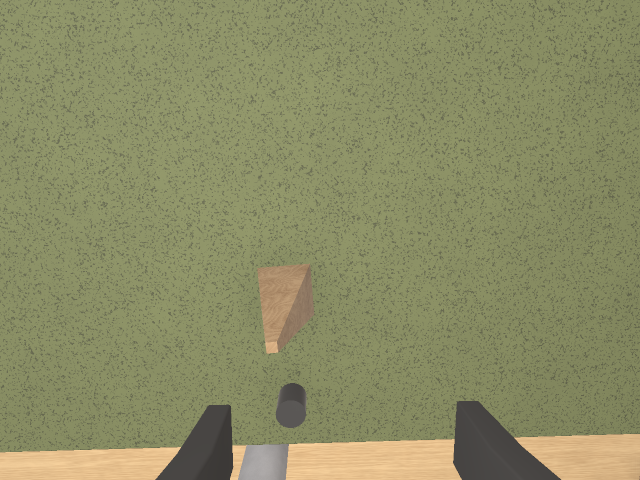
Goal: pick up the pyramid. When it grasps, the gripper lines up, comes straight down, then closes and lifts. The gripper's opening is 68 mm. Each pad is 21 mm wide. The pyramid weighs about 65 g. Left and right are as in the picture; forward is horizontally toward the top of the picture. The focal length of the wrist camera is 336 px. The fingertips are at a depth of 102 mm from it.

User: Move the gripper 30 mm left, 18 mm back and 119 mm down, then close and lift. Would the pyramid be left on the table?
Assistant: No.

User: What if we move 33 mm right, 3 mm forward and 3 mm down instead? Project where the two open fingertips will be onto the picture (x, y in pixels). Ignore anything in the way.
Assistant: (341, 420) and (555, 416)

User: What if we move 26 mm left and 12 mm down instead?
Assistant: (162, 413) and (364, 410)

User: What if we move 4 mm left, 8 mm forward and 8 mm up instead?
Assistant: (208, 430) and (452, 426)

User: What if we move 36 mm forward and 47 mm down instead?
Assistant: (254, 281) and (413, 280)

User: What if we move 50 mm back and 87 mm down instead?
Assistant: (270, 408) and (387, 406)

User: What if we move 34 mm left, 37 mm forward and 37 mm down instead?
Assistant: (163, 285) and (335, 284)

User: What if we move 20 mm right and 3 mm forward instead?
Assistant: (297, 425) and (519, 422)

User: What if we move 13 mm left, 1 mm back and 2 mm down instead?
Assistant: (192, 437) and (411, 433)
